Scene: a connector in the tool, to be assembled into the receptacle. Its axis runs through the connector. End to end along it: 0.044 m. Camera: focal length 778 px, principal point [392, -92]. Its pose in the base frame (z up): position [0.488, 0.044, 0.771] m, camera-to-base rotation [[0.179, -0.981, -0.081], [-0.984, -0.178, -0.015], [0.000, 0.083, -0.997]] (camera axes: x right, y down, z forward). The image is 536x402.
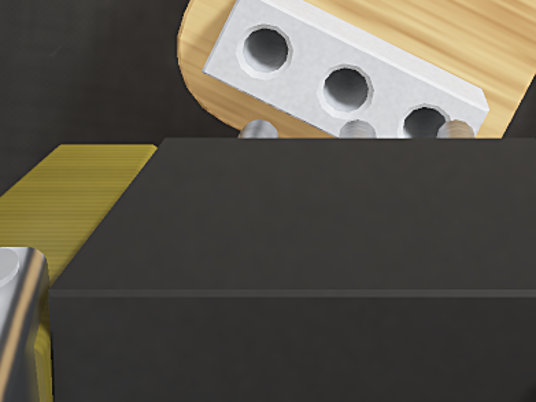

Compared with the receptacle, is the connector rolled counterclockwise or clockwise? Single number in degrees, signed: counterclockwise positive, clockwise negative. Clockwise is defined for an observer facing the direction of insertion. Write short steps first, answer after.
Across its tip, its midline runs from [241, 138] to [473, 138]
Matched to the receptacle, that would run from [253, 87] to [460, 189]
So it's rolled about 27° counterclockwise
So: 27
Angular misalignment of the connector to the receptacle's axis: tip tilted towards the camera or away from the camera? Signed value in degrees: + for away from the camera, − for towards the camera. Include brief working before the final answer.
If it were straight, the connector would be seen about 21° from end-on
It's seen about 21° from end-on
Its back end leans 21 - 21 = 0°
So: 0
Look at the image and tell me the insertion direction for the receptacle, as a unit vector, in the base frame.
[0.00, 0.00, -1.00]
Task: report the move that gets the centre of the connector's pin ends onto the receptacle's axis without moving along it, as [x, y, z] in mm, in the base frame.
[2.4, 2.5, 0.0]
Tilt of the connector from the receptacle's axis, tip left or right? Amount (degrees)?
0 deg
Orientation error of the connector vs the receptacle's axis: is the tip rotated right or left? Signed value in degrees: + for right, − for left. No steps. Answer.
0
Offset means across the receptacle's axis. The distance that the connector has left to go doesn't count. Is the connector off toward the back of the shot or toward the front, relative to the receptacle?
Toward the back
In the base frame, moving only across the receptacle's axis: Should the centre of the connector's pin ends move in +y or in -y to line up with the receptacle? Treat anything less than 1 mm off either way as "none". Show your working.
Move right ≈ -2.4 mm, along [0.03, -1.00, 0.00]
Move away from the camera ≈ -2.5 mm, along [-1.00, -0.03, 0.00]
y: -2.4 × -1.0 + -2.5 × -0.03 = 2.5 mm
So: +y
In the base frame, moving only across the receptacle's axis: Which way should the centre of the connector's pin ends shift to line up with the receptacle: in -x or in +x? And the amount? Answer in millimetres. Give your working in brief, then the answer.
Move right ≈ -2.4 mm, along [0.03, -1.00, 0.00]
Move away from the camera ≈ -2.5 mm, along [-1.00, -0.03, 0.00]
x: -2.4 × 0.03 + -2.5 × -1.0 = 2.4 mm
So: 2.4 mm +x
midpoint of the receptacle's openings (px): [345, 91]
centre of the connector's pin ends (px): [357, 138]
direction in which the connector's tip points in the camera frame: [0.00, -0.08, 1.00]
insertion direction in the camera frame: [0.00, -0.08, 1.00]
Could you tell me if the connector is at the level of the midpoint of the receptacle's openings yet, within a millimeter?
no
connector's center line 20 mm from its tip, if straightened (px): [348, 216]
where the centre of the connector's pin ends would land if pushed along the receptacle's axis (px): [360, 112]
